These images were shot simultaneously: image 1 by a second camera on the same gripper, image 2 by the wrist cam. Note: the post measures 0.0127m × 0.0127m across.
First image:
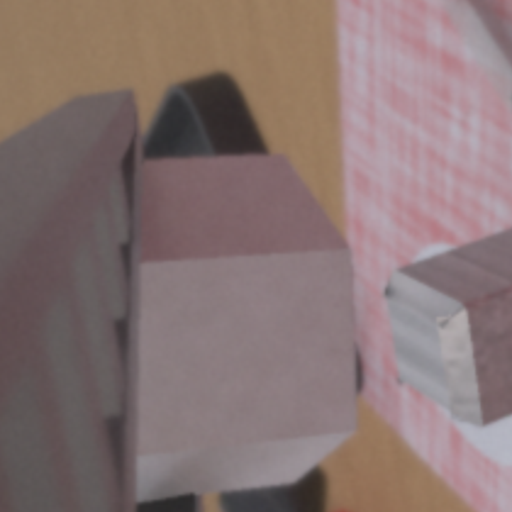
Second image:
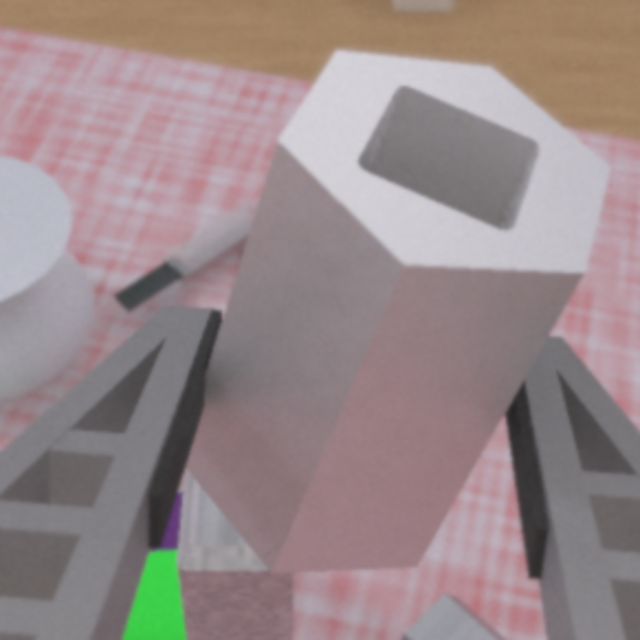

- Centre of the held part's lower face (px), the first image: (291, 318)
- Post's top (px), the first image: (417, 353)
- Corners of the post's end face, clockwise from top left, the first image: (380, 287), (441, 320), (457, 423), (395, 384)
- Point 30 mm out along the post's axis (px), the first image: (129, 464)
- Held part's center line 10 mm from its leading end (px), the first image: (185, 327)
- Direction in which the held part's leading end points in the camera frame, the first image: [0.95, -0.04, 0.30]
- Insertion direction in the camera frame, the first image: [0.91, -0.28, 0.31]
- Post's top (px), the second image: (237, 508)
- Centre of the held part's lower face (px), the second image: (320, 460)
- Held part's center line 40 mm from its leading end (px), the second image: (445, 171)
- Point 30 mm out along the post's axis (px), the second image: (230, 341)
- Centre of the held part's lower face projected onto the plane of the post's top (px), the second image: (317, 525)
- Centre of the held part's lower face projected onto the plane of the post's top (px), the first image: (416, 273)
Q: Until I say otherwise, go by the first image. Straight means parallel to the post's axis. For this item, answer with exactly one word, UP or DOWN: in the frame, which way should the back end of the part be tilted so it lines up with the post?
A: DOWN
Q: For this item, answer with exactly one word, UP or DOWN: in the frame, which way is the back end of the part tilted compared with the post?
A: UP
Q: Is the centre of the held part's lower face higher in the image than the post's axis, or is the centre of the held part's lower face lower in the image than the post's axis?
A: Higher
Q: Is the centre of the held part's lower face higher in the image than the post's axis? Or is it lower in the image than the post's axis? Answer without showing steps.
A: Higher
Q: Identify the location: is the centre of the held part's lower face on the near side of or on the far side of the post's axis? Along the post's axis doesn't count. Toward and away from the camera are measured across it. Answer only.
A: Near side
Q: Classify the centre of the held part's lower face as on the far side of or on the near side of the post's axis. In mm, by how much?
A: Near side, 5.9 mm
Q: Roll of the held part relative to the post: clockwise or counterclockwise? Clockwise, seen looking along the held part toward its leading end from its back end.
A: Clockwise
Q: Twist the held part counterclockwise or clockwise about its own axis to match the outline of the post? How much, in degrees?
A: Counterclockwise, 19°
